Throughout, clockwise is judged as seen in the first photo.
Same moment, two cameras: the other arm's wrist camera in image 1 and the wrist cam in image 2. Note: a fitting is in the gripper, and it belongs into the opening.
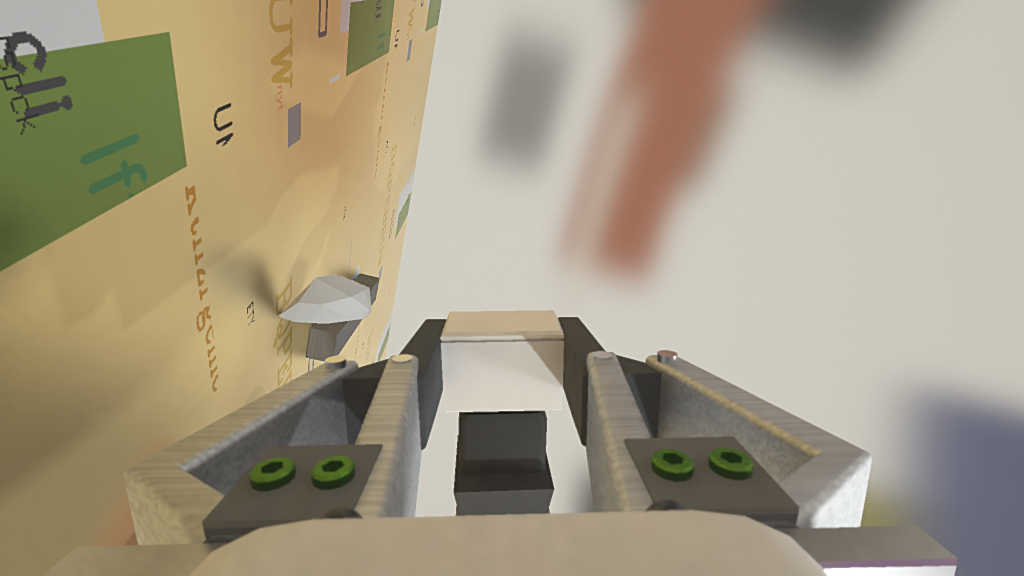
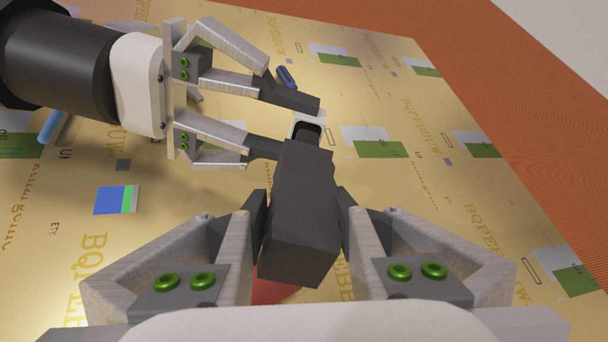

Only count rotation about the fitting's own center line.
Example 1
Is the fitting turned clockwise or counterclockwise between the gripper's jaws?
Counterclockwise
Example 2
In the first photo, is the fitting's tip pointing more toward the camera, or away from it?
Toward
